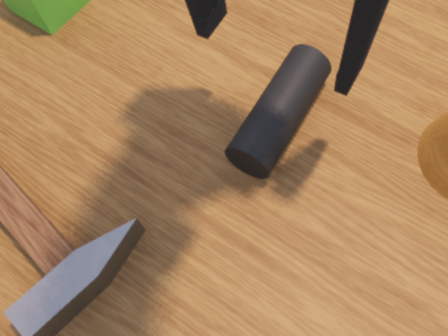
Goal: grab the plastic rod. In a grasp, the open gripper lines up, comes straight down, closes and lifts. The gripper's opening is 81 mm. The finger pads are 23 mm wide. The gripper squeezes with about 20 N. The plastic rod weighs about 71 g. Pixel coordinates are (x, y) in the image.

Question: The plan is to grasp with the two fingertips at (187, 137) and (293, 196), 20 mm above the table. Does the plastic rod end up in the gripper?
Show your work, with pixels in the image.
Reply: Way in: clear.
The fingers overlap it by 13 mm from their tips.
Width at the pads: 31 mm
Once gripped, the pads press on it about 15° from head-on.
Weight: about 71 g
Center of mass: (280, 109), 45 mm horizontally from the middle of where it's gripped
The pads can hold that.
Answer: Yes.
